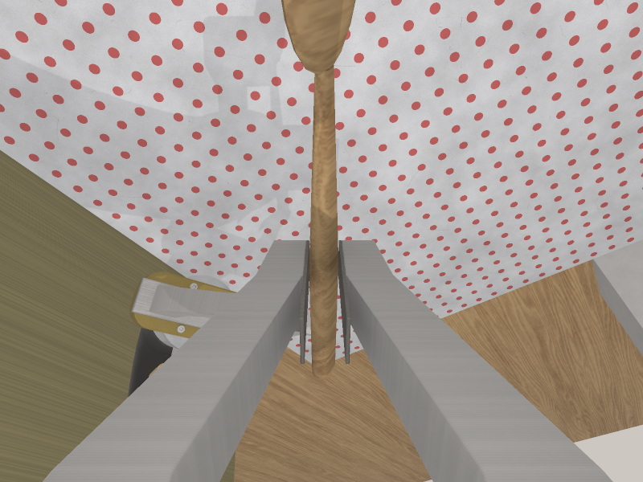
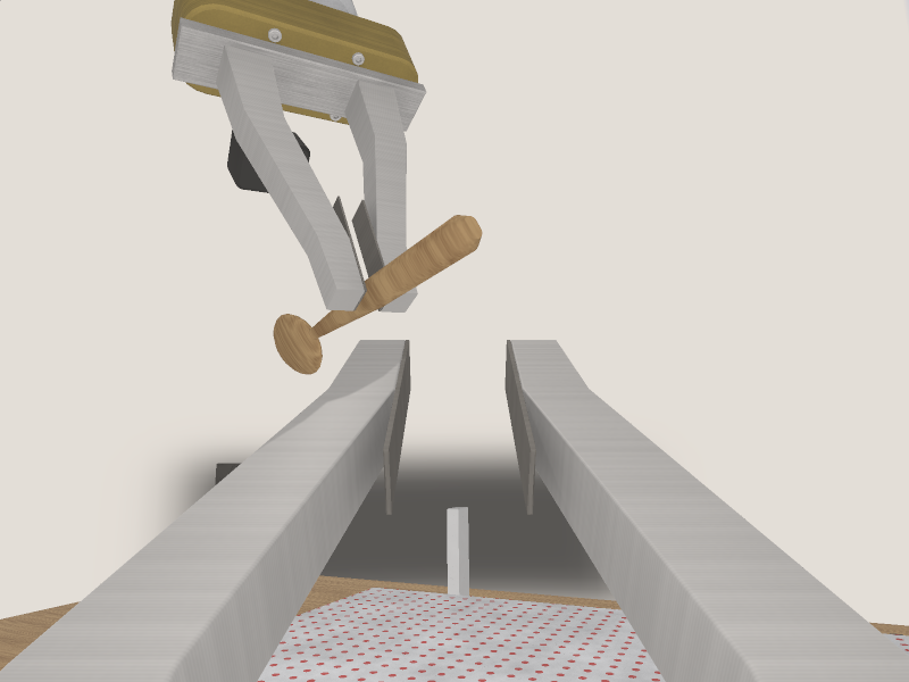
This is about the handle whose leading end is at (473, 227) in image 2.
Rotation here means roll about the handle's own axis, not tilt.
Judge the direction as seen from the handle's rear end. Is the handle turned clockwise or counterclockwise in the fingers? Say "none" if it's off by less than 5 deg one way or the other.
clockwise
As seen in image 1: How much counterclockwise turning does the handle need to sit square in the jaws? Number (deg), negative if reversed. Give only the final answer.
29
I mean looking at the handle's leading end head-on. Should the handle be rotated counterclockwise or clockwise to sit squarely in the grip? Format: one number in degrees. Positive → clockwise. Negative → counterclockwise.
29
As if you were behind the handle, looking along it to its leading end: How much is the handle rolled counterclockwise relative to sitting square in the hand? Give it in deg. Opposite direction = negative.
-29
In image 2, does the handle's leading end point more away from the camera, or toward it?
toward
